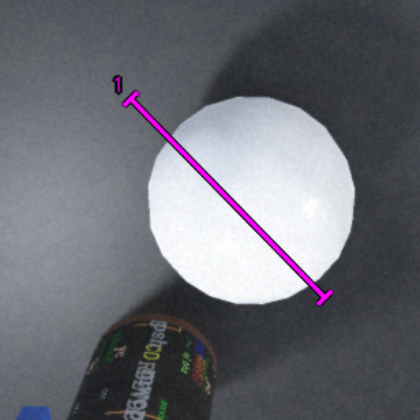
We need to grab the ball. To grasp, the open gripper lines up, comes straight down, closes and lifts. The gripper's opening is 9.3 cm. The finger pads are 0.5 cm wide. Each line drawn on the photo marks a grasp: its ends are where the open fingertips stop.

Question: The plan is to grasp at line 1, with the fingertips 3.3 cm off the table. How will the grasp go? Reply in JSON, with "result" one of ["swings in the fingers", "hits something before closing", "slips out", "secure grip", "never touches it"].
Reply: {"result": "secure grip"}
